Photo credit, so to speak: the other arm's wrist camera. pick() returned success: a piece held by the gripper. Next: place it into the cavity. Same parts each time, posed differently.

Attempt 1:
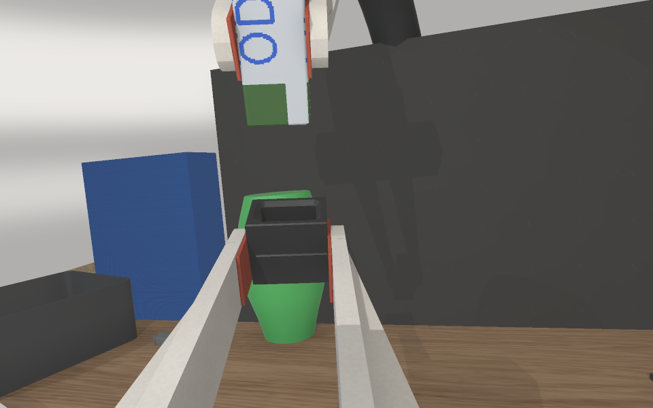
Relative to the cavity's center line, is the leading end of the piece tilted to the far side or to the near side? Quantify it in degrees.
0 degrees
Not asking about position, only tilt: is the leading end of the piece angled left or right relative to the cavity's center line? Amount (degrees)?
0 degrees
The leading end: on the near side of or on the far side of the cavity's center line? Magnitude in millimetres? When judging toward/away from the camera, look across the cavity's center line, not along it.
0.0 mm
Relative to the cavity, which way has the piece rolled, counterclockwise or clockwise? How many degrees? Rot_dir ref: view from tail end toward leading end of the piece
0 degrees
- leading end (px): (279, 120)
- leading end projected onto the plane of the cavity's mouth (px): (287, 210)

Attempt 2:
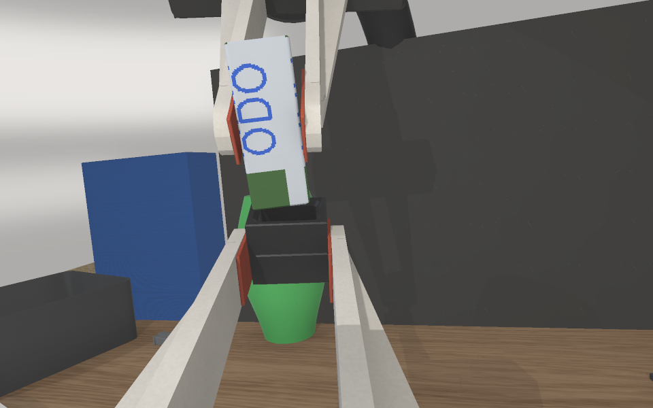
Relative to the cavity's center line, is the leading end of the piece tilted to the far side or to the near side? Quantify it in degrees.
near side, 11 degrees
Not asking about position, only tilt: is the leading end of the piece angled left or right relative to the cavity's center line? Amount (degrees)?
right, 3 degrees
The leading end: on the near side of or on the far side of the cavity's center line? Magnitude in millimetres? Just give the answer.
near side, 2.3 mm
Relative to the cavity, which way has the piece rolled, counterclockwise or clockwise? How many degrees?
counterclockwise, 3 degrees
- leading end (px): (281, 202)
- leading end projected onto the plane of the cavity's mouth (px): (282, 214)

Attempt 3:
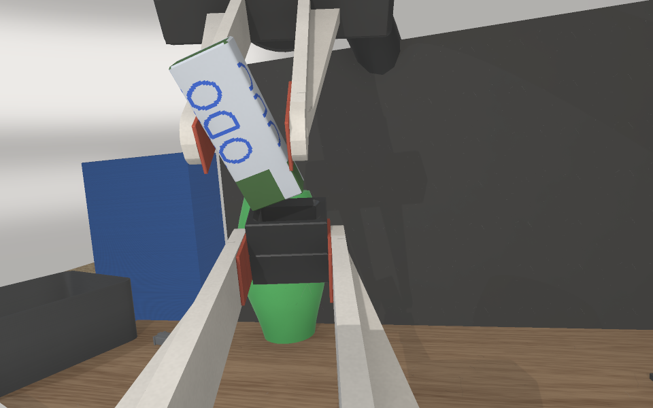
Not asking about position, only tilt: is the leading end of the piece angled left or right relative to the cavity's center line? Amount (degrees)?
right, 21 degrees
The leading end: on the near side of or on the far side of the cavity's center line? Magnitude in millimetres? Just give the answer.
far side, 1.3 mm
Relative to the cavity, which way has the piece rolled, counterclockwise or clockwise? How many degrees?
0 degrees
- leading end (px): (278, 195)
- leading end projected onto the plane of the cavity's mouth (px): (280, 208)

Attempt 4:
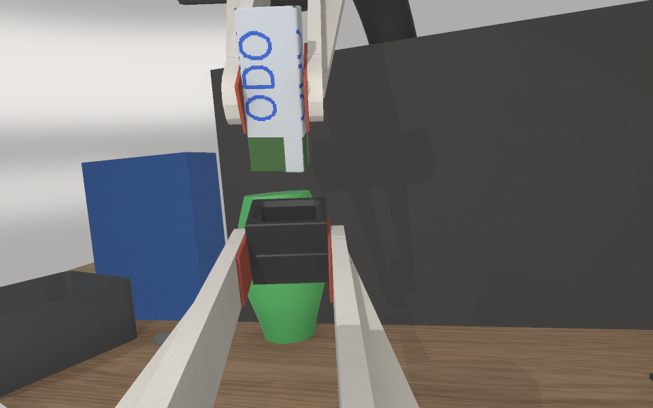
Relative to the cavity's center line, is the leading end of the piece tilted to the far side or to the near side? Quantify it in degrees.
near side, 4 degrees
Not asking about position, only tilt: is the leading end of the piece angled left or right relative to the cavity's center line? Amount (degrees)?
left, 1 degree
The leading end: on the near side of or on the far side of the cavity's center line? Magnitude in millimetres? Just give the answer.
far side, 8.8 mm
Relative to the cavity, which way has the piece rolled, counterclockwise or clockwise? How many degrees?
clockwise, 7 degrees
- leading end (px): (280, 167)
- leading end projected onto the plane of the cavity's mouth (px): (283, 197)

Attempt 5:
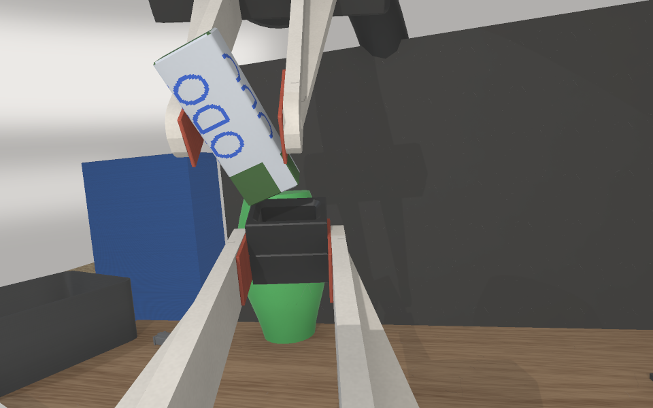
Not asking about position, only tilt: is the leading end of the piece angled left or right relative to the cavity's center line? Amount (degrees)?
right, 24 degrees
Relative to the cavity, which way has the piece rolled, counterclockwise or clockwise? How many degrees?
0 degrees
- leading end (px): (275, 189)
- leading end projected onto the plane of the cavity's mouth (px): (277, 210)

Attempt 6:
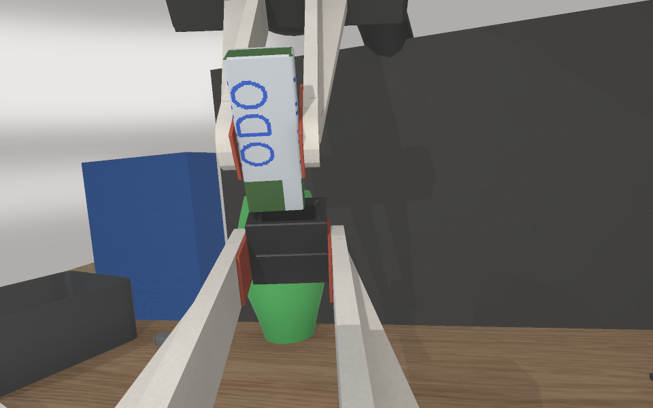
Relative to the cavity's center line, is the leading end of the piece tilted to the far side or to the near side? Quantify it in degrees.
far side, 5 degrees
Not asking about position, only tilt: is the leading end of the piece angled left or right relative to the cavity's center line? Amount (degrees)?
right, 1 degree
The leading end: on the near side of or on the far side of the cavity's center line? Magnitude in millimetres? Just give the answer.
far side, 1.5 mm
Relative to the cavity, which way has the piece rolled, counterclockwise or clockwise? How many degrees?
counterclockwise, 1 degree
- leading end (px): (277, 203)
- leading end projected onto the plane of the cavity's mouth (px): (278, 208)

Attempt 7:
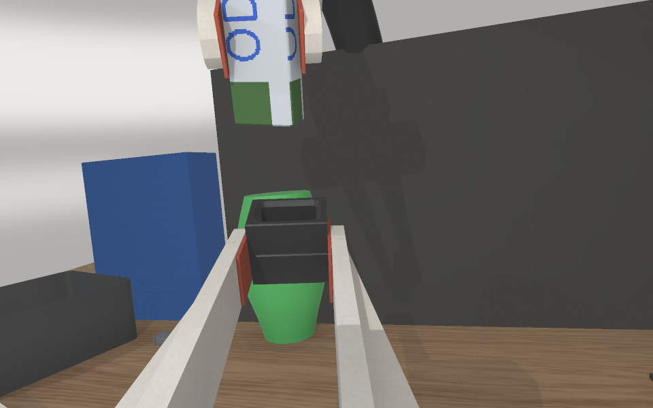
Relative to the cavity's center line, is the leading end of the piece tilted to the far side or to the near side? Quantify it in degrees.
near side, 5 degrees
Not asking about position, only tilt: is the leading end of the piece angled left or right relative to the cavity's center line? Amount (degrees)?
0 degrees
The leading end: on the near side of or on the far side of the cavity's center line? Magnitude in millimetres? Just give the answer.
near side, 2.8 mm
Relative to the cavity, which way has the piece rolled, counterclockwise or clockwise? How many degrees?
clockwise, 17 degrees
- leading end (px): (269, 122)
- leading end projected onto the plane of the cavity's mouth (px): (278, 215)
